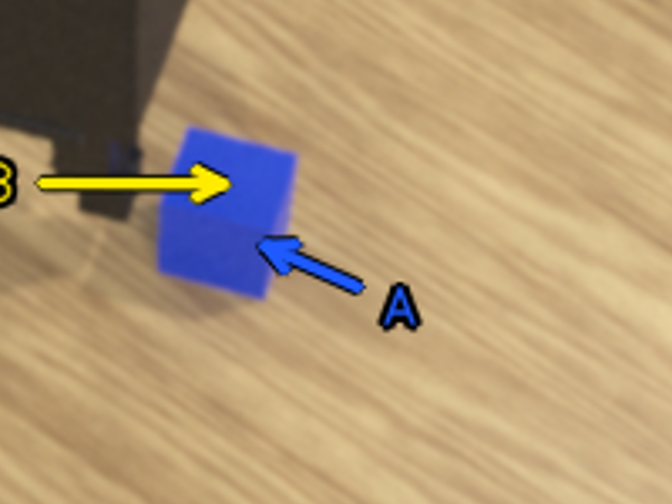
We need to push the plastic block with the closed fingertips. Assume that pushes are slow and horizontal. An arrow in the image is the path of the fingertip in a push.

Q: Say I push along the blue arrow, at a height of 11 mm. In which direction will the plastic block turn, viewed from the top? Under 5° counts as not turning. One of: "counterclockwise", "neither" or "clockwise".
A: neither
